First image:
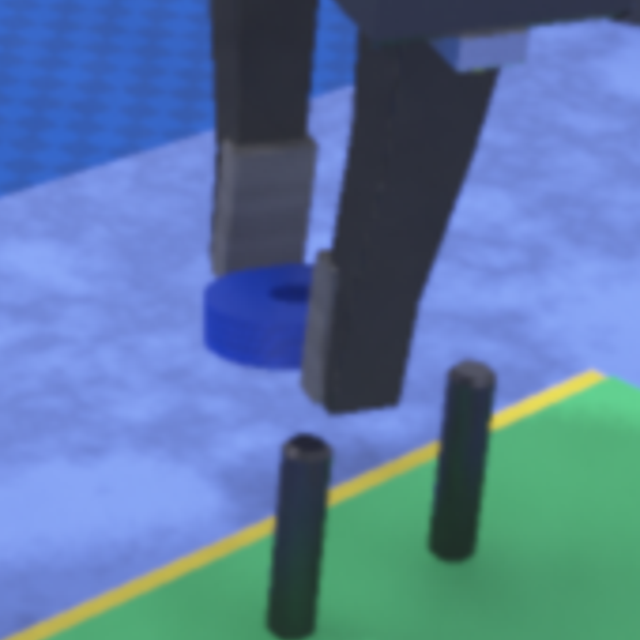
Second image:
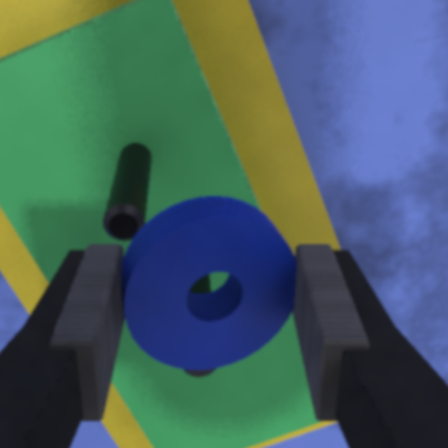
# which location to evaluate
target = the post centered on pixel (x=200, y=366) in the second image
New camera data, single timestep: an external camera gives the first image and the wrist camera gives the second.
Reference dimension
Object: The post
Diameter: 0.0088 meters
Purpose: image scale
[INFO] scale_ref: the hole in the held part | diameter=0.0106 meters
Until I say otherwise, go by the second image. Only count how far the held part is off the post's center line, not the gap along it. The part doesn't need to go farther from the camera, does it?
Yes, it does.
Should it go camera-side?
No.
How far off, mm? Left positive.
-2 mm
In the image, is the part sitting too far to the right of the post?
Yes
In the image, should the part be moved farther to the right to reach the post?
No
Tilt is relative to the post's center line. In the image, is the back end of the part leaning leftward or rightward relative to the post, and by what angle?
Rightward, 10.5°
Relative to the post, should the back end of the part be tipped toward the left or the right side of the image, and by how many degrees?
Toward the left side, 10.5 degrees
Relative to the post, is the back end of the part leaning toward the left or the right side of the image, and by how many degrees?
Toward the right side, 10.5 degrees
